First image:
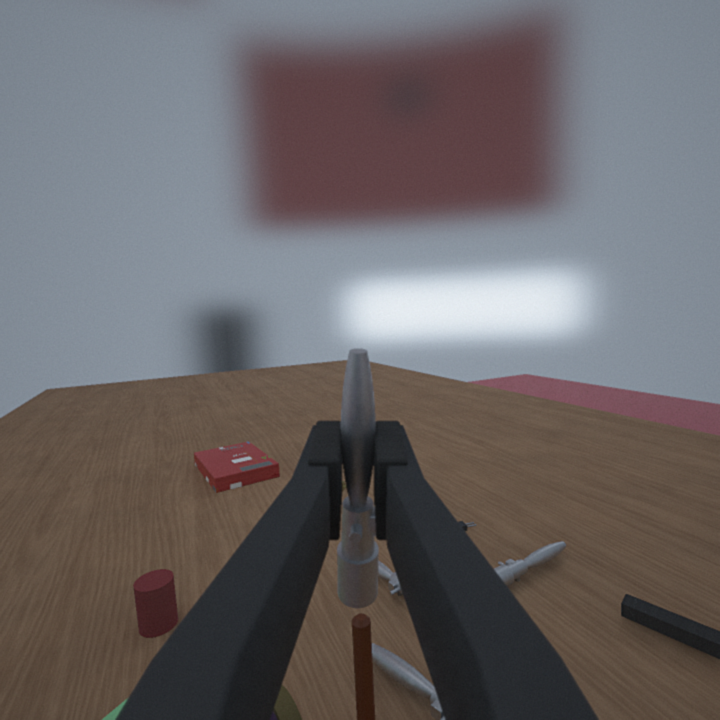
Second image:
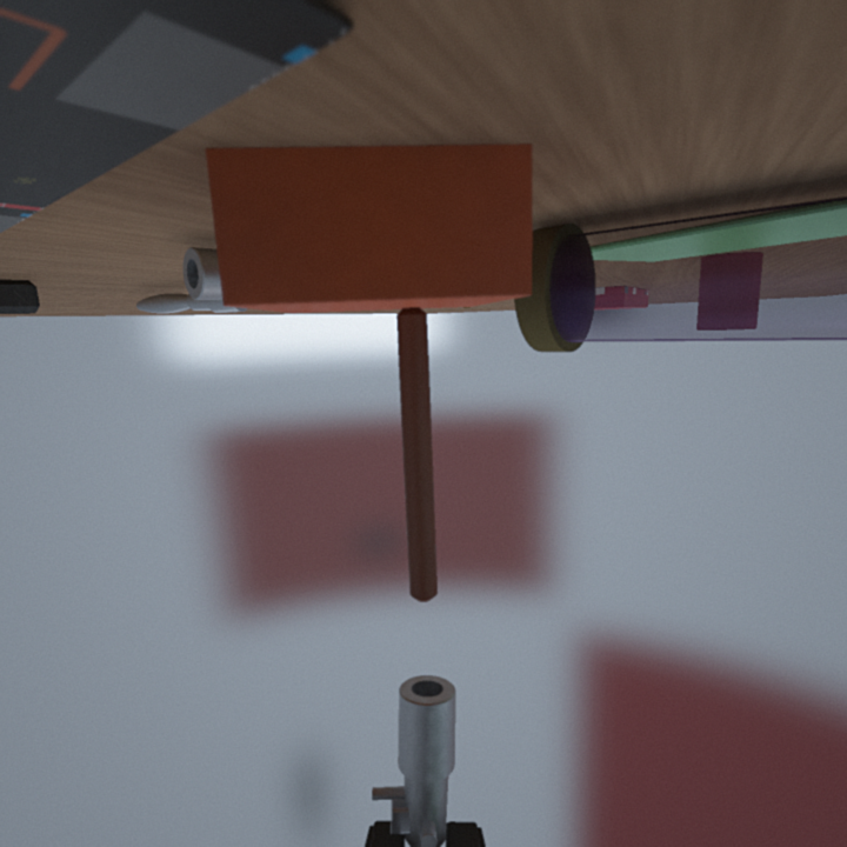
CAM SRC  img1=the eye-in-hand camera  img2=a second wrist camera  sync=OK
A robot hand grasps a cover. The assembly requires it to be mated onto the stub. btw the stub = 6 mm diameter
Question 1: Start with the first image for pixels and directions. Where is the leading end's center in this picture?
(357, 592)

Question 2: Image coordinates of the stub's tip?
(360, 616)

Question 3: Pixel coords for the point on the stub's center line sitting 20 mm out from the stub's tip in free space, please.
(357, 556)

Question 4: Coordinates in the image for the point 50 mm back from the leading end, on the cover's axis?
(358, 435)

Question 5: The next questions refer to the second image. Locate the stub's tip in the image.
(424, 598)

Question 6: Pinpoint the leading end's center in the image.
(427, 688)

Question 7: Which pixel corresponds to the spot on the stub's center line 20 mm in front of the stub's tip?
(427, 680)

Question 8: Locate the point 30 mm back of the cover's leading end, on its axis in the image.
(425, 835)

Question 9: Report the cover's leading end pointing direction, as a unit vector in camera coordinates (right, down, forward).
[0.01, -1.00, -0.02]

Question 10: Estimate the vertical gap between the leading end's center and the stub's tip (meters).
0.015 m

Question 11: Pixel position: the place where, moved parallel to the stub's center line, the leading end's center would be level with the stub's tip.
(424, 623)

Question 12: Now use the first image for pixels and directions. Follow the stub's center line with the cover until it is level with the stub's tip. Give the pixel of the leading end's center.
(360, 638)

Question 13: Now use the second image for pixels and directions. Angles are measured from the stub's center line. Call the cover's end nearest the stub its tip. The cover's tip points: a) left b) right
b

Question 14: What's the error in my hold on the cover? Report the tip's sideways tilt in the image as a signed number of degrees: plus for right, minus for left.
3°

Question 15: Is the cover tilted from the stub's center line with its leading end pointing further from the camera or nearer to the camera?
Further

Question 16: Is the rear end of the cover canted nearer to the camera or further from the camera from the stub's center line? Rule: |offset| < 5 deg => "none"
Nearer

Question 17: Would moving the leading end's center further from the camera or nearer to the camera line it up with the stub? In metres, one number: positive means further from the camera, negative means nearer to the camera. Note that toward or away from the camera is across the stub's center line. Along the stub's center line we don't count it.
0.009
